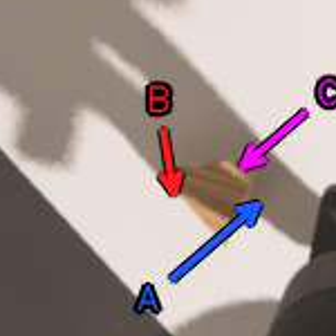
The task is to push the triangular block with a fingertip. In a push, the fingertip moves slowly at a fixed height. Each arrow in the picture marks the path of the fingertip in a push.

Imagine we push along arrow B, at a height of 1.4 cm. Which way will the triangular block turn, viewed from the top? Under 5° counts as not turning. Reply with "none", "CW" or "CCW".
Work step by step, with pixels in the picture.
The push goes from (163, 130) to (173, 192).
In the picture, it goes mostly down.
The center of mass is at (218, 189).
The push's line passes left of the center of mass.
Pushing down, left of the center of mass, turns it counterclockwise.
Answer: CCW
